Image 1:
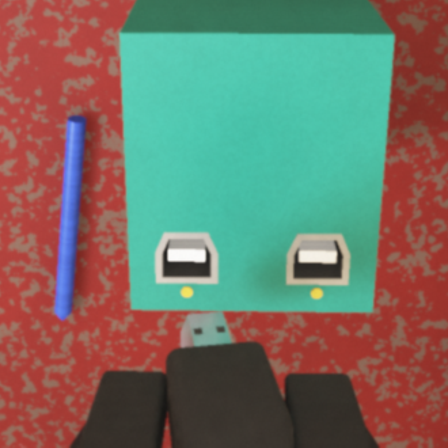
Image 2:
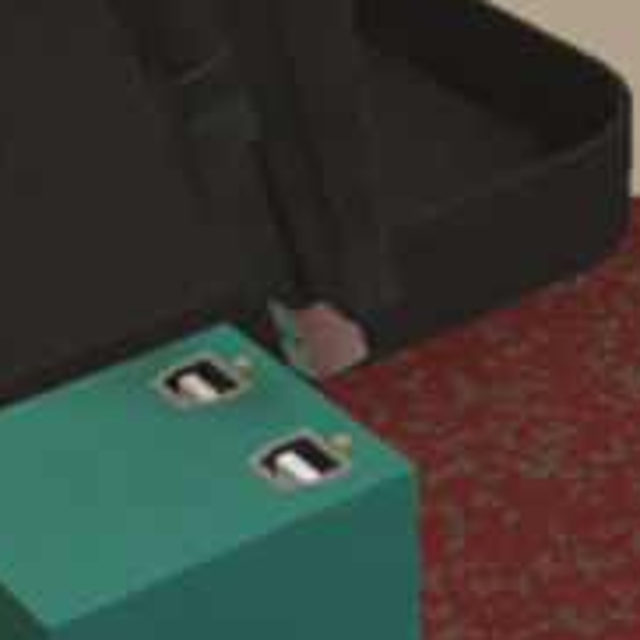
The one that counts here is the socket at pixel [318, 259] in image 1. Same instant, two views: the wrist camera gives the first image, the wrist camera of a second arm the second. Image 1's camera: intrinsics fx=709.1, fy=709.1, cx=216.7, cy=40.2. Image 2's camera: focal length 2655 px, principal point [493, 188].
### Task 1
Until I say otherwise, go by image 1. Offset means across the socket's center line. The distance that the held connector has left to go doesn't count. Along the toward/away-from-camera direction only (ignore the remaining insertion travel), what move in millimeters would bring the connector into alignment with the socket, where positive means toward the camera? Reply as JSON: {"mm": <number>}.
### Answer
{"mm": 5.7}

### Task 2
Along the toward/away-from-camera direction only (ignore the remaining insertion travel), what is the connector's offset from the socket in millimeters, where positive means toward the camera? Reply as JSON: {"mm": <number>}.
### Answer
{"mm": -5.7}

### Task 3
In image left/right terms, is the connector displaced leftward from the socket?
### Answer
Yes

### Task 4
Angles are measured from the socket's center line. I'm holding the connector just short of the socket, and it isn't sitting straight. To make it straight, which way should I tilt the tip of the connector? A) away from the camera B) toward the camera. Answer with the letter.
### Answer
B

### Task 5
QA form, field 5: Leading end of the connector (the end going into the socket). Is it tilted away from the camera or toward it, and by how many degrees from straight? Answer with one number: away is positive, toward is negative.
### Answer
10°

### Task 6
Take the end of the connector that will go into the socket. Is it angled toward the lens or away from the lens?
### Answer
Away from the lens

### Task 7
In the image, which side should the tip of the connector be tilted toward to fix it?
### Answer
Right
